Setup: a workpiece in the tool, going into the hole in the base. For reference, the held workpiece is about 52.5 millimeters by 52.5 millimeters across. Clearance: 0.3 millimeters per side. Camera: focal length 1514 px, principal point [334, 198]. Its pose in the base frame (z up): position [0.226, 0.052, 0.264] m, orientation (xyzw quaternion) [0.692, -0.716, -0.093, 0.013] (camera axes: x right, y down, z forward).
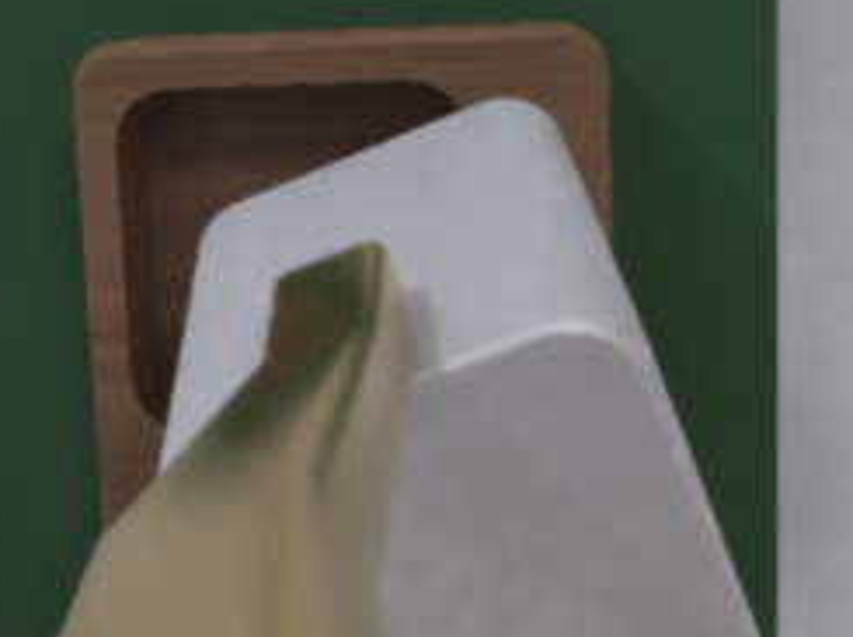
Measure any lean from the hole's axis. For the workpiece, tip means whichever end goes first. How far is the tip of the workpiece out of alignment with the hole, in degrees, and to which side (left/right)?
6 degrees, left
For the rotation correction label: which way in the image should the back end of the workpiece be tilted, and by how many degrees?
Left, 6°
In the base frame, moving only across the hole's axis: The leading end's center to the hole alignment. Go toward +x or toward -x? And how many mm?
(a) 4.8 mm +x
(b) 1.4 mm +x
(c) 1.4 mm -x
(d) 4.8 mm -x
a
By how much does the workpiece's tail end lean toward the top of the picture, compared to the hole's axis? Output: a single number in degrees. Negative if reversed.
-16
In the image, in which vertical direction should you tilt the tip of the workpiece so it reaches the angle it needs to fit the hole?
Down
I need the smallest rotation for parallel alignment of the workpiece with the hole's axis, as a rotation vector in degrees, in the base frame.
[-6, 16, 0]
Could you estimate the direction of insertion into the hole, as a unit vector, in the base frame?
[0.00, 0.00, -1.00]
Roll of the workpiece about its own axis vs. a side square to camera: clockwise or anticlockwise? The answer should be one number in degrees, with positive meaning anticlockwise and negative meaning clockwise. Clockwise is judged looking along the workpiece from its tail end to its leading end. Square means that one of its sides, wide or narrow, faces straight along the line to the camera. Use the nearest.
17
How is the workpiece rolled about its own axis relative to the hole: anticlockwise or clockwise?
anticlockwise
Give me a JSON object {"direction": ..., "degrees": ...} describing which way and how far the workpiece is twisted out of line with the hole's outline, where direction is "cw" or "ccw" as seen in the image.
{"direction": "ccw", "degrees": 21}
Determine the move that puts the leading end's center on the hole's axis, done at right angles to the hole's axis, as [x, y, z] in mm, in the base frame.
[4.8, 21.0, 0.0]
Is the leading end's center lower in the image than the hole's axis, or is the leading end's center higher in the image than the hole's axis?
lower
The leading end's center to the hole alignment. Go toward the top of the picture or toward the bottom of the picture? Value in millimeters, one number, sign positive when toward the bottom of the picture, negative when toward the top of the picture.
-3.8
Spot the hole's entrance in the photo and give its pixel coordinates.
[294, 260]
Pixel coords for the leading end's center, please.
[430, 309]
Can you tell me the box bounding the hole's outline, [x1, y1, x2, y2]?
[111, 78, 476, 431]
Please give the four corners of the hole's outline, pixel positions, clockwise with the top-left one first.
[111, 90], [466, 78], [476, 428], [133, 431]
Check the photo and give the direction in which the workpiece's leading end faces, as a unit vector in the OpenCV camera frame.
[0.00, -0.41, 0.91]
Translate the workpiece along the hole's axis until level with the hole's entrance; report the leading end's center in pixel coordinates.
[434, 288]
